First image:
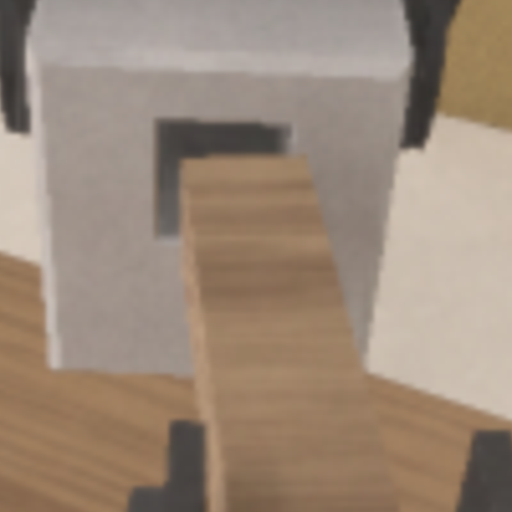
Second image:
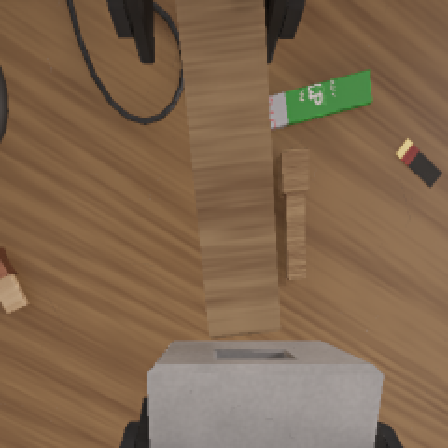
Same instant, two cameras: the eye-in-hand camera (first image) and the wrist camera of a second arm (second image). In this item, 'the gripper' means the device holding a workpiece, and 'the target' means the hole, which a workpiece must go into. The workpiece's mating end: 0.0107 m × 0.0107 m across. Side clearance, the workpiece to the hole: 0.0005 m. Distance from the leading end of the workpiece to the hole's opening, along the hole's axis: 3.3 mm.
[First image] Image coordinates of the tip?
(241, 209)
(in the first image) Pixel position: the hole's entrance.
(222, 186)
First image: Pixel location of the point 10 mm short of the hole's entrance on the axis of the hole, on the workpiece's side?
(220, 246)
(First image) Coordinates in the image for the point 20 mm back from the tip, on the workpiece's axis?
(266, 348)
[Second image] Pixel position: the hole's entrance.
(252, 354)
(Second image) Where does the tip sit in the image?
(242, 332)
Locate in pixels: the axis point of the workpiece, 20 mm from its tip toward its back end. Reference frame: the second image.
(231, 193)
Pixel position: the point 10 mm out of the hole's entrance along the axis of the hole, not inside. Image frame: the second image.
(254, 289)
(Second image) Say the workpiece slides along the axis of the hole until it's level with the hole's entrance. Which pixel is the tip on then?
(241, 353)
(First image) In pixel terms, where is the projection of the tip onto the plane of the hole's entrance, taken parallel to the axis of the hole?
(241, 190)
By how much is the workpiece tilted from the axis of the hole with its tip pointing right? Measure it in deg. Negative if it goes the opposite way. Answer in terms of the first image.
-6
